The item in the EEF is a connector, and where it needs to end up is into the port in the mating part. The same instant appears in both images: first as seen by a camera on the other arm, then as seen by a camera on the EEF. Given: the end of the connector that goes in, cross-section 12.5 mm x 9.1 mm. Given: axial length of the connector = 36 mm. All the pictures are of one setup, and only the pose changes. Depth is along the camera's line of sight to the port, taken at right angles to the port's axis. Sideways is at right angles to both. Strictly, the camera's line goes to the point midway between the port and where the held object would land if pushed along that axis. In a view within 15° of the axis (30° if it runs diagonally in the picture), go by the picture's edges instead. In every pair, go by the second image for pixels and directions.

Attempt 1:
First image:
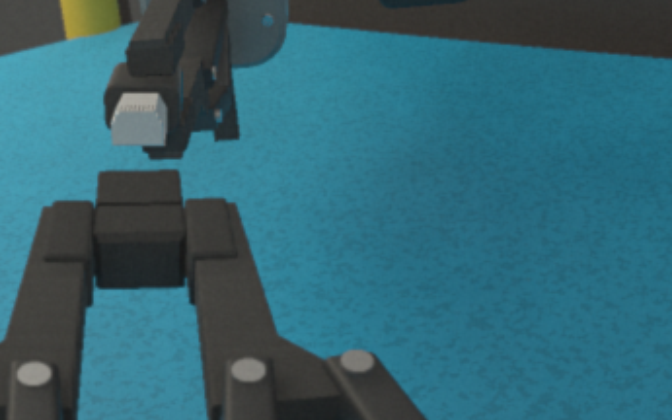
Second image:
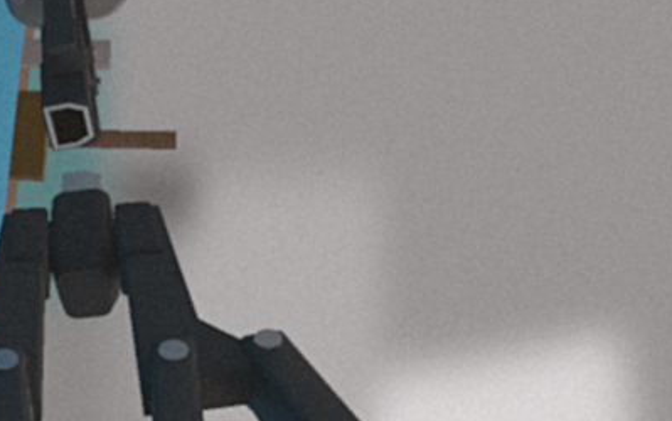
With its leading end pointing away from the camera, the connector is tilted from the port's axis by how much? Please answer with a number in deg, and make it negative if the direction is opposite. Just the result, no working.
6
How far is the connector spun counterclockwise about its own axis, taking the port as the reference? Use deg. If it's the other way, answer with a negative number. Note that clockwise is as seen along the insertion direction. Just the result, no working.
-1

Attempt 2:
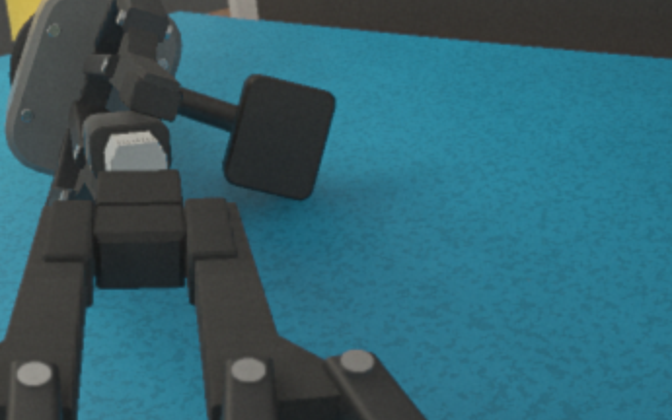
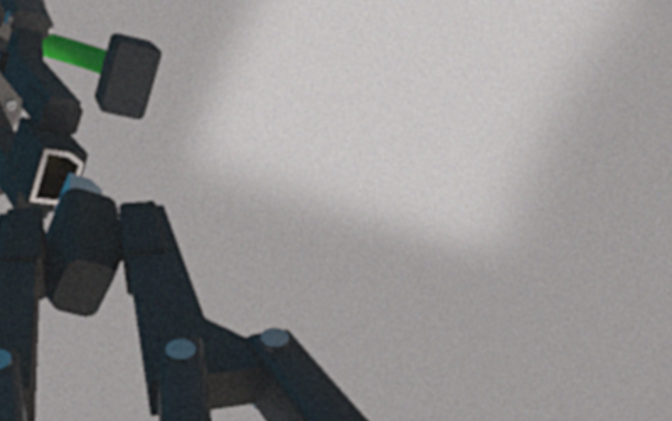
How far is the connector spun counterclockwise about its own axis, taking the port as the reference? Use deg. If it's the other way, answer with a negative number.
-2

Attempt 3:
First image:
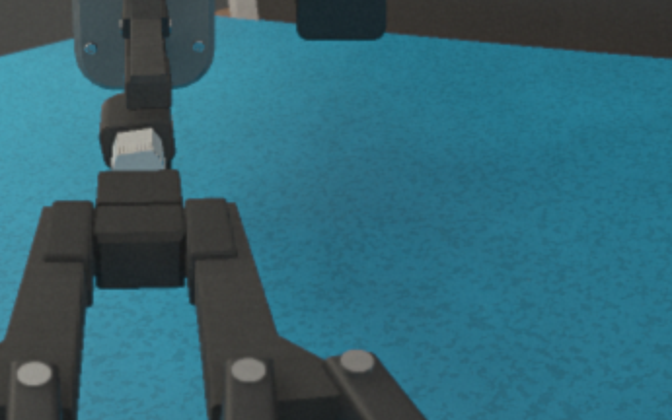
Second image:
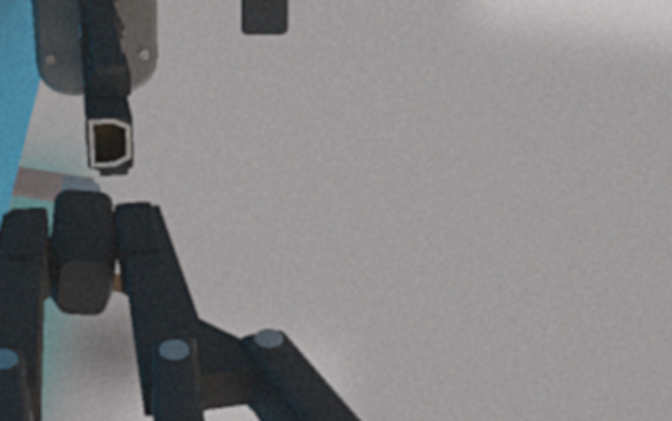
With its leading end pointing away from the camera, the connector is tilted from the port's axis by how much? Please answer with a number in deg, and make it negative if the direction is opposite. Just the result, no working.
0
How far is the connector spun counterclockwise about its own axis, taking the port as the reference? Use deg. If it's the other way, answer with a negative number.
-8

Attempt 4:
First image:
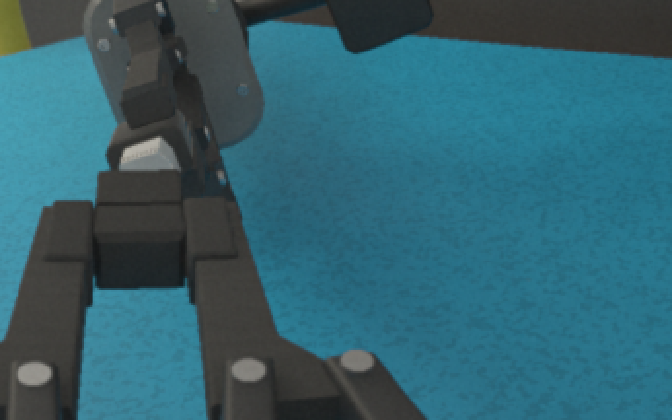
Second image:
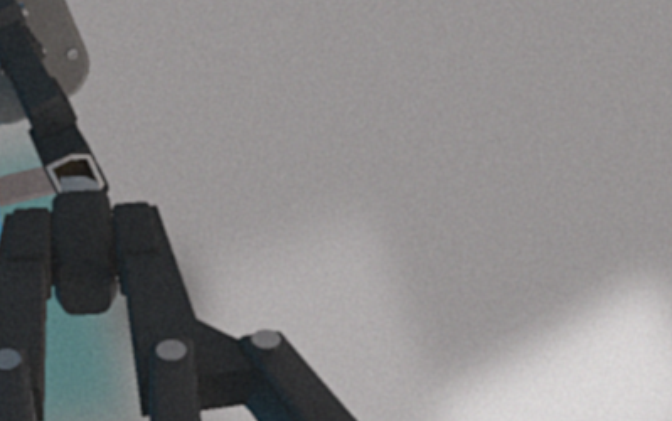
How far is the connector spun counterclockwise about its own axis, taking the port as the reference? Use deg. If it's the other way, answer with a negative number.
-19

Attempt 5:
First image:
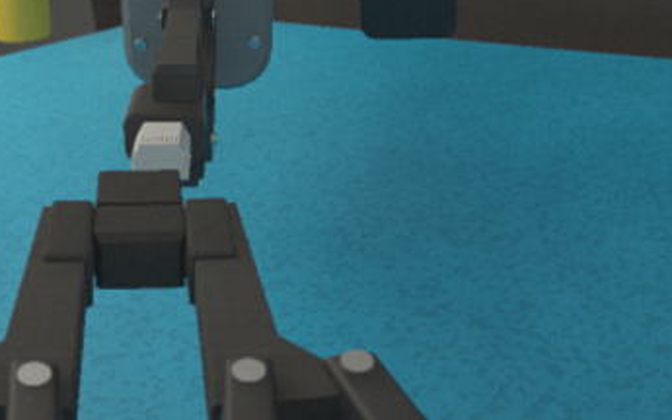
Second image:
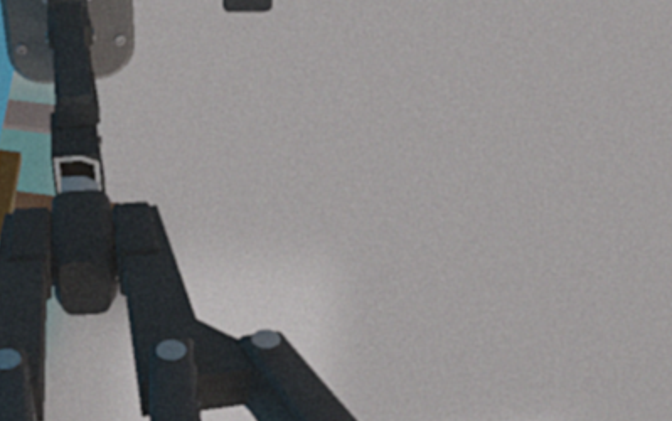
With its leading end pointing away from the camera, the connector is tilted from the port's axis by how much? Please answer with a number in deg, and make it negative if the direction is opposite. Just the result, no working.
7
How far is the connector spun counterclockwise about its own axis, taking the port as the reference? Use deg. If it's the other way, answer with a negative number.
-2
